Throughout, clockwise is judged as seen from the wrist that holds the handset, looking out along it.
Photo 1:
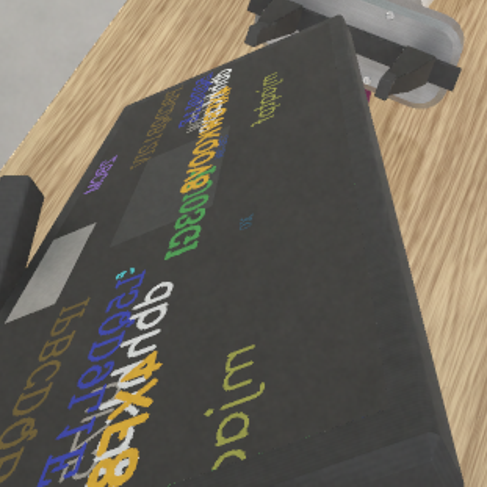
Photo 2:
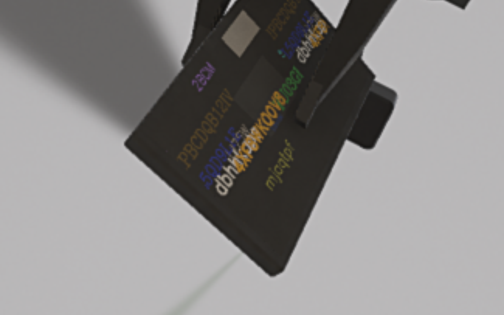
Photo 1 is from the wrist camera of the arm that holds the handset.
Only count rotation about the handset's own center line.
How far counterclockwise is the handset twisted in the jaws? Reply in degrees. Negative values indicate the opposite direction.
25
